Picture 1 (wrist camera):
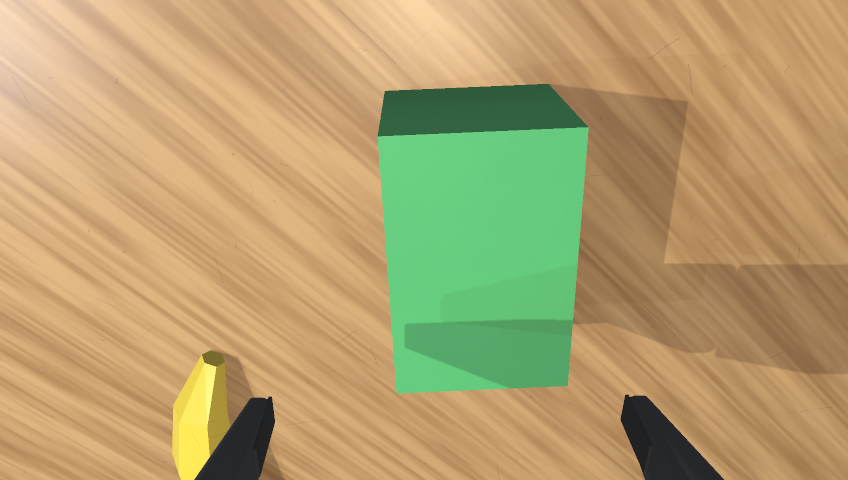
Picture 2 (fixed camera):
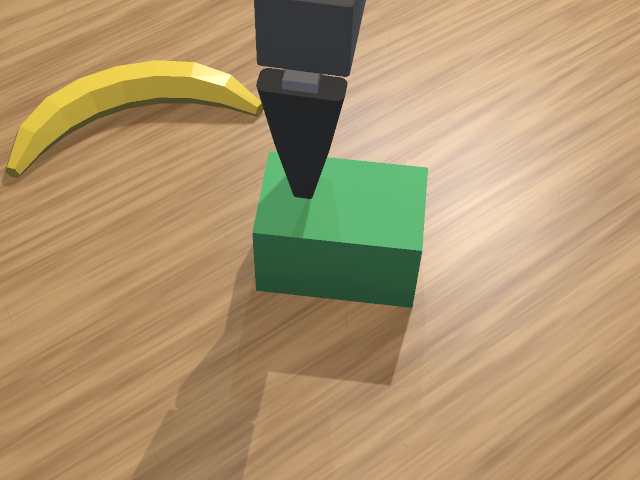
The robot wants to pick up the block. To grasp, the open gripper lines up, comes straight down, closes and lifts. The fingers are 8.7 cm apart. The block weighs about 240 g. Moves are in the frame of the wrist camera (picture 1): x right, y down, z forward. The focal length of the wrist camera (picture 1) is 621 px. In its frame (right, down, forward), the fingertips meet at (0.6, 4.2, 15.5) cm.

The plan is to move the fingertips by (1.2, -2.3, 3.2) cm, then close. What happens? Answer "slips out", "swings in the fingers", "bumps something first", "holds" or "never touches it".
never touches it

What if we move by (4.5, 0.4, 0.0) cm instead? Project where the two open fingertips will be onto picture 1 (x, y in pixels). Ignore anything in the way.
(454, 425) and (801, 423)

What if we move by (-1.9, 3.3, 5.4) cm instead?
(256, 462) and (515, 460)

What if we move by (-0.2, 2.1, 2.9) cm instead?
(291, 454) and (586, 452)
